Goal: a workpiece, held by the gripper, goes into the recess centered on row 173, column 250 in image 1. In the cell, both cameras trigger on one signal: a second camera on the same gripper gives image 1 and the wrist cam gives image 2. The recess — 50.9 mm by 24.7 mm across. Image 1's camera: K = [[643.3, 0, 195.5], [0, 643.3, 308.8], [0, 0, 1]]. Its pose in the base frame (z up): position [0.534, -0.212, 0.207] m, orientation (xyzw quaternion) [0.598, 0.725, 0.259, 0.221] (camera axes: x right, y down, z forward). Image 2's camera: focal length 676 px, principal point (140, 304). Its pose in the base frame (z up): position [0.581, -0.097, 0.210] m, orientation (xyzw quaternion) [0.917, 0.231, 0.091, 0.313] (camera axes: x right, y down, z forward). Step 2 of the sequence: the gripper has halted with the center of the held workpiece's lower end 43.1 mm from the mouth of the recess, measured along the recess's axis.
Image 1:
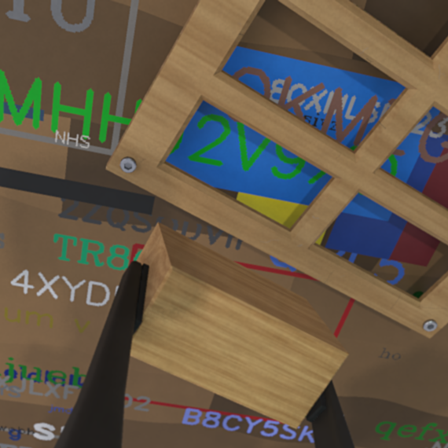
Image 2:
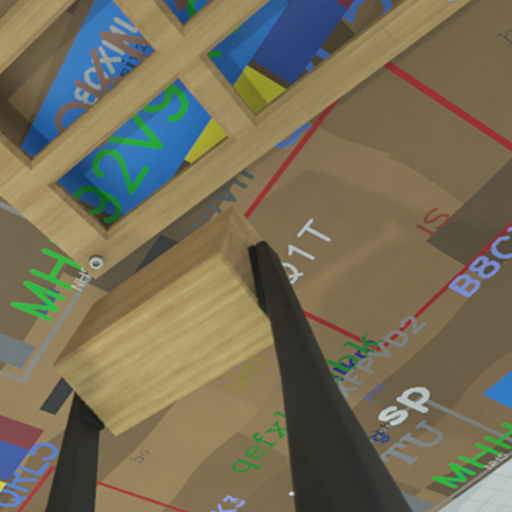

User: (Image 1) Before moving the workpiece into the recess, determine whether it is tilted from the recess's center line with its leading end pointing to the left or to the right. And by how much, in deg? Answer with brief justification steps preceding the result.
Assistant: Leading end at (213, 295)
30 mm back along its center line: (232, 339)
If it were straight, that would be at (214, 368)
The difference has a component of 20.2 px to the right
At about 3.97 px/mm, that's 20.2 / 3.97 = 5.1 mm
Its rear end leans asin(5.1 / 30) = 10° that way, so its leading end points to the left
Final answer: 10° left
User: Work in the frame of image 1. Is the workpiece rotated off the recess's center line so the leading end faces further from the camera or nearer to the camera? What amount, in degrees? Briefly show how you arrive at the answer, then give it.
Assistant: Leading end at (213, 295)
30 mm back along its center line: (232, 339)
If it were straight, that would be at (214, 368)
The difference has a component of 23.5 px nearer to the camera
At about 2.87 px/mm, that's 23.5 / 2.87 = 8.2 mm
Its rear end leans asin(8.2 / 30) = 16° that way, so its leading end points further from the camera
Final answer: 16° further
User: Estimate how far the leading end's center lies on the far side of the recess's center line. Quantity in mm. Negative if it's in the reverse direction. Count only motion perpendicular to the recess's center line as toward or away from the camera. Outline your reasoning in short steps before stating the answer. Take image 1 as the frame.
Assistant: Image 1: leading end at (213, 295), recess at (250, 173)
Image 2: leading end at (187, 288), recess at (140, 163)
Let g be the gap along the axis, d the offset away from image 1's camera, and s the offset to the right in image 1
s ≈ -13.4 mm
In image 1 it looks 33.3 mm out along the axis: 0.47 g + 0.88 d + 0.06 s = 33.3
In image 2 it looks 11.5 mm across the axis (right is positive): 0.96 d + 0.27 s = 11.5
Solving: g = 43.1 mm, d = 15.7 mm
Final answer: +15.7
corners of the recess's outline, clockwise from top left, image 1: (203, 102), (335, 180), (290, 234), (163, 165)
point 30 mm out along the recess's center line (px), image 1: (255, 222)
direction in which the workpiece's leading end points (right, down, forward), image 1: [-0.13, -0.39, 0.91]
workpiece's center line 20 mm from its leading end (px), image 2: (175, 319)
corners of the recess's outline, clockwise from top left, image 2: (54, 185), (178, 79), (229, 139), (107, 234)
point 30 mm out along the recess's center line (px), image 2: (142, 212)
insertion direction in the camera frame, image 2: [-0.02, -0.62, 0.79]
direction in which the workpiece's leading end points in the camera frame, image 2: [0.21, -0.41, 0.89]
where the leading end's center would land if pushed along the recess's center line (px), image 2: (177, 209)
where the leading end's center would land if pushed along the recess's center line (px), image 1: (212, 217)
